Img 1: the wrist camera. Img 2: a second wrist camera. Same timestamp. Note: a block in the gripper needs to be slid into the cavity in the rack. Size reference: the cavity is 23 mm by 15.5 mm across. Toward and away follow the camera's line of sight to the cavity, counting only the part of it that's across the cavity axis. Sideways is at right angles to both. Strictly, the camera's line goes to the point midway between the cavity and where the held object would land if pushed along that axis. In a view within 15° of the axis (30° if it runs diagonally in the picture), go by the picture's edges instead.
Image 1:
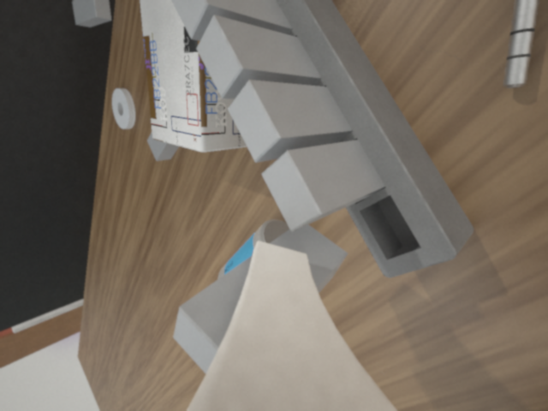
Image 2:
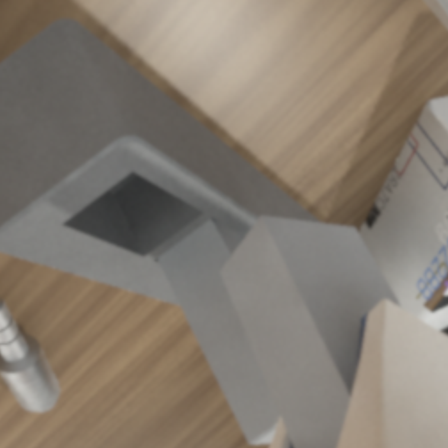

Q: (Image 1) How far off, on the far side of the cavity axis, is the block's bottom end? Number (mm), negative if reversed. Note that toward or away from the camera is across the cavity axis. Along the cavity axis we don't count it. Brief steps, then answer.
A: Image 1: tip at (318, 248), cavity at (388, 228)
Image 2: tip at (289, 246), cavity at (139, 218)
Let g be the gap along the axis, d the offset away from image 1's camera, and s the offset downward in image 1
s ≈ -8.0 mm
In image 1 it looks 26.4 mm out along the axis: 0.48 g + 0.88 d + 0.06 s = 26.4
In image 2 it looks 15.2 mm out along the axis: 0.83 g - 0.28 d - 0.48 s = 15.2
Solving: g = 20.3 mm, d = 19.5 mm
Answer: 19.5

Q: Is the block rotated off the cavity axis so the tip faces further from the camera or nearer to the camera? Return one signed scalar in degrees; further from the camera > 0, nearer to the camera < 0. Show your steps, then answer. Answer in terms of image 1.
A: Tip at (318, 248)
50 mm back along its center line: (233, 325)
If it were straight, that would be at (218, 305)
The difference has a component of 2.0 px nearer to the camera
At about 1.76 px/mm, that's 2.0 / 1.76 = 1.1 mm
Its tail end leans asin(1.1 / 50) = 1° that way, so its tip points further from the camera
Answer: 1

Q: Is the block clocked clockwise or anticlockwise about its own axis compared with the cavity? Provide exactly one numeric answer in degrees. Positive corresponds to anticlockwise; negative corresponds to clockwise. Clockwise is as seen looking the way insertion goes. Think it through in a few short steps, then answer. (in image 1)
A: Across its tip, its midline runs from (298, 233) to (339, 264)
Matched to the cavity, that would run from (304, 226) to (332, 270)
So it's rolled about 27° anticlockwise
Answer: 27

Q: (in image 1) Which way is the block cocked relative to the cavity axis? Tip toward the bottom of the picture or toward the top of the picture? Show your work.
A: Tip at (318, 248)
50 mm back along its center line: (233, 325)
If it were straight, that would be at (218, 305)
The difference has a component of 24.7 px toward the bottom of the picture
At about 3.63 px/mm, that's 24.7 / 3.63 = 6.8 mm
Its tail end leans asin(6.8 / 50) = 8° that way, so its tip points toward the top of the picture
Answer: up
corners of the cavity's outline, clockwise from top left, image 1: (359, 211), (390, 194), (421, 247), (386, 260)
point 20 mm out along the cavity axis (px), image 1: (365, 244)
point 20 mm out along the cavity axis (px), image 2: (182, 304)
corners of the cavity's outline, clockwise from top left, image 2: (61, 224), (132, 171), (204, 212), (144, 257)
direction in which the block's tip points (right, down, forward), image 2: [-0.46, -0.73, 0.50]
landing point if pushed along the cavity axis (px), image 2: (240, 165)
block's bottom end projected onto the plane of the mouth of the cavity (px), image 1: (343, 233)

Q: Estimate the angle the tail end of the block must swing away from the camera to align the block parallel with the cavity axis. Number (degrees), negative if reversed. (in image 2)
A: 7

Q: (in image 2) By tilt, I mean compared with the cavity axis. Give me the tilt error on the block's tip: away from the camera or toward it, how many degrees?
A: Away from the camera, 7°
